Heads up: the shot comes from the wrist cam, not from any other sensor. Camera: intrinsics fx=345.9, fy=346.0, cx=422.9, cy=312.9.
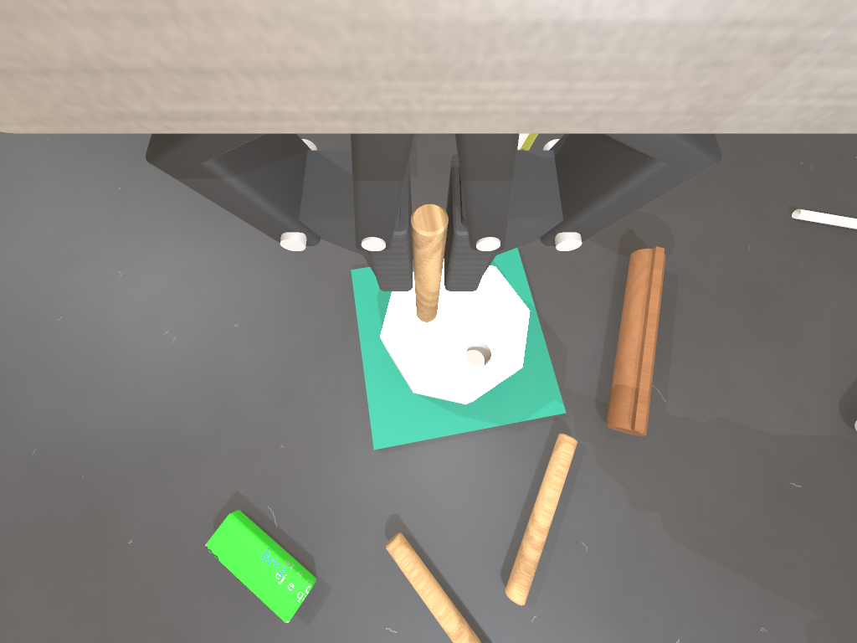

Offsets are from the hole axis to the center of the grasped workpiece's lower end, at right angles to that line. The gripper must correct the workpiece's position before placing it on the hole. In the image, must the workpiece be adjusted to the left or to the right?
To the right
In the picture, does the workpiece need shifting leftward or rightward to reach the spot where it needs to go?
It needs shifting rightward.
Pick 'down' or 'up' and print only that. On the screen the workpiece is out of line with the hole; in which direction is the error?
up
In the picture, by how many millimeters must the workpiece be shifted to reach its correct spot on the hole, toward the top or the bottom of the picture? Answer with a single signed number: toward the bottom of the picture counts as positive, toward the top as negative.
+15 mm
